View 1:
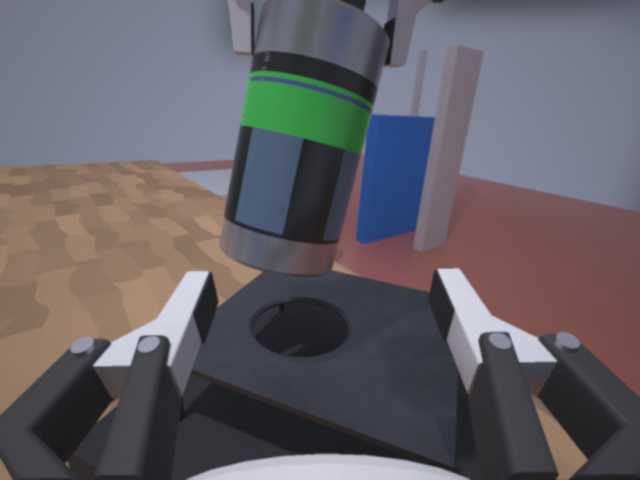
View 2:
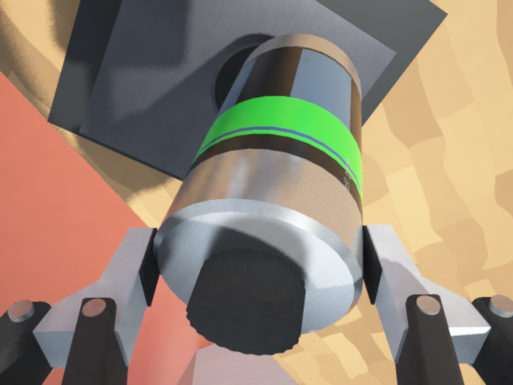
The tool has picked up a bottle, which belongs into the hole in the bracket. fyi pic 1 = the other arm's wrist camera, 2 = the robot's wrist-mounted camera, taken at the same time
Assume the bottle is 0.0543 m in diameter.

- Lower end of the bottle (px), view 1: (276, 257)
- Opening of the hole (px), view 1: (301, 323)
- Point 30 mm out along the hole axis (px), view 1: (303, 277)
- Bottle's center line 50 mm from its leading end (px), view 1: (299, 151)
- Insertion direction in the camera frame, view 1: [-0.06, 0.93, 0.36]
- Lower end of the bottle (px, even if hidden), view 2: (298, 93)
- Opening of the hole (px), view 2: (261, 95)
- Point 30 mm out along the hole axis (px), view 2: (262, 115)
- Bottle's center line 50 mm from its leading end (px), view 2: (281, 160)
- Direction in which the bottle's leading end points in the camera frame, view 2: [0.19, -0.65, 0.73]
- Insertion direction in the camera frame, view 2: [0.00, -0.56, 0.83]
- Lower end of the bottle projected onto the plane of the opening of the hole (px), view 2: (289, 62)
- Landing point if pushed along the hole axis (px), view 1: (274, 345)
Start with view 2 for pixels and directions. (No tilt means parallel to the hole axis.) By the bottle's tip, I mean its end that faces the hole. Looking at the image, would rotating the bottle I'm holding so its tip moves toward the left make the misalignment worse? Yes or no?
No
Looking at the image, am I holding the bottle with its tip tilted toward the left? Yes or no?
No
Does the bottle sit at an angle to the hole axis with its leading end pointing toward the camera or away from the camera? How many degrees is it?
Toward, 6°
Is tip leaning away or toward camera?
toward
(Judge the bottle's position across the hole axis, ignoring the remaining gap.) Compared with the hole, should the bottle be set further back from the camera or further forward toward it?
Further back
